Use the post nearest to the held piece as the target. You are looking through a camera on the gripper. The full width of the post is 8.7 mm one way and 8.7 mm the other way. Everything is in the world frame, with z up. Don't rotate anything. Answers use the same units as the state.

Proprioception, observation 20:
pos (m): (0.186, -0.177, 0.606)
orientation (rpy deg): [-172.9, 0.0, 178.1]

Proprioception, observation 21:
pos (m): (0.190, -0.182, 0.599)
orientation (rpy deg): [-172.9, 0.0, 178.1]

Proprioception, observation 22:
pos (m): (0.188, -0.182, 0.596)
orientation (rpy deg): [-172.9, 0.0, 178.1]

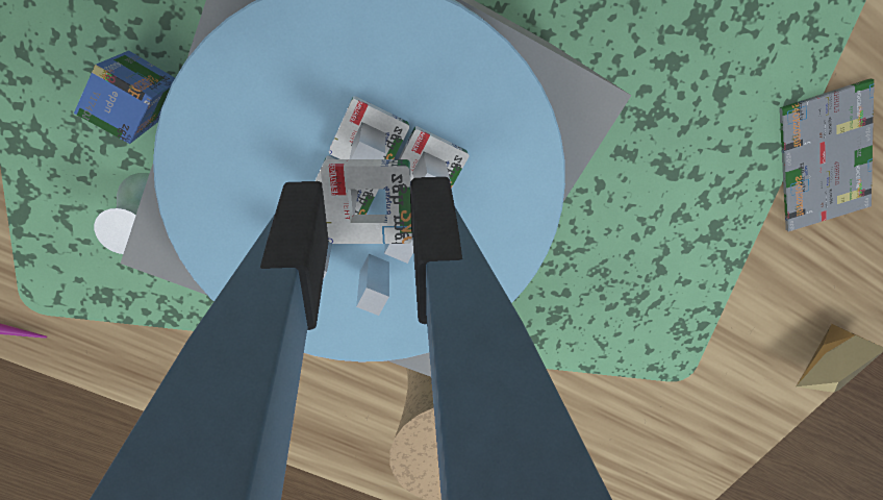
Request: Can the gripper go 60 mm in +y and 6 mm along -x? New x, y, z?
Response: (0.182, -0.122, 0.596)

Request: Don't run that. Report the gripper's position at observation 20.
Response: (0.186, -0.177, 0.606)
